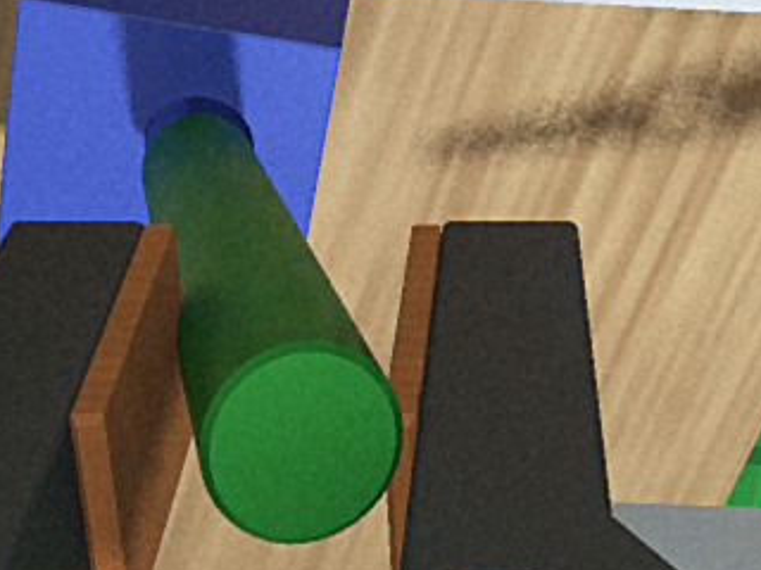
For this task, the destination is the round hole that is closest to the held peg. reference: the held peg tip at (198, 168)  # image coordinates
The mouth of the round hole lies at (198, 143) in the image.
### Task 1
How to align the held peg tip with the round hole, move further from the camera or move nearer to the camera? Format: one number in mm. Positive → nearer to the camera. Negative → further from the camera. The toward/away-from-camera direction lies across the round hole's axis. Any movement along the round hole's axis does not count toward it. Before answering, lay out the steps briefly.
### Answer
Tip at (198, 168), round hole at (198, 143)
Gap along the axis ≈ 8.6 mm
Pushed straight in, it lands at (210, 124)
Its miss has a component of 21.4 px nearer to the camera
Scale that way ≈ 7.69 px/mm
Offset = 21.4 / 7.69 = 2.8 mm
=> -2.8
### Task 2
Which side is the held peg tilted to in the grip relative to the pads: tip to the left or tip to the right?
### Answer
Left
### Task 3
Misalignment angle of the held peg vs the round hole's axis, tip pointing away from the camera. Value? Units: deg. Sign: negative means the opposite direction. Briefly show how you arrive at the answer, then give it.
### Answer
Tip at (198, 168)
50 mm back along its center line: (242, 283)
If it were straight, that would be at (96, 522)
The difference has a component of 218.3 px nearer to the camera
At about 10.07 px/mm, that's 218.3 / 10.07 = 21.7 mm
Its back end leans asin(21.7 / 50) = 26° that way, so its tip points further from the camera
=> 26
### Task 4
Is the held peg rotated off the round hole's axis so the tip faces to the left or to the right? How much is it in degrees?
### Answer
Left, 6°
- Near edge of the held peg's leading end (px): (209, 119)
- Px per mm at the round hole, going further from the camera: 7.6
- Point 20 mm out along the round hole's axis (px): (166, 253)
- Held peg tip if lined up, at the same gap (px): (186, 188)
